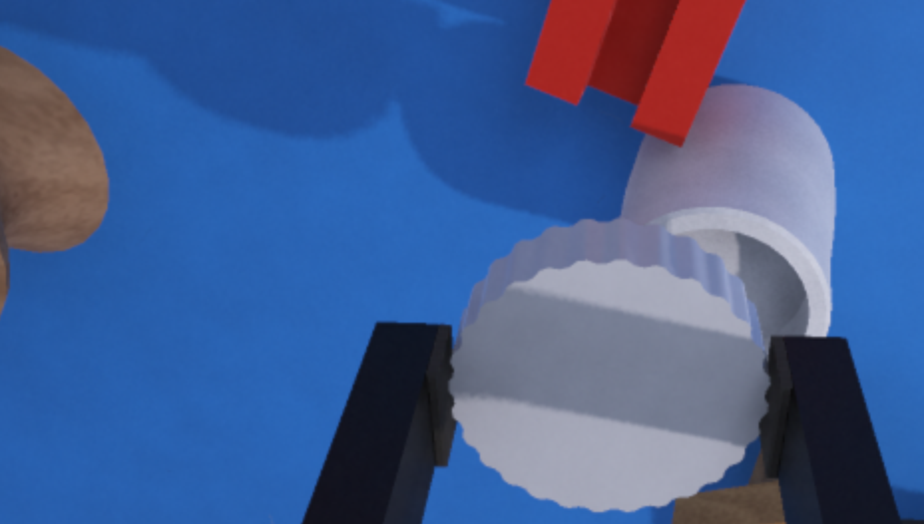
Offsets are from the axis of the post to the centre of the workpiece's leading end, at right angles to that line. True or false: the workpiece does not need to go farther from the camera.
False

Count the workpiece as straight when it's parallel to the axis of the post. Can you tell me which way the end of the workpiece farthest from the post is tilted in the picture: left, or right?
Right

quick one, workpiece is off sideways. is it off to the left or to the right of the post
to the left
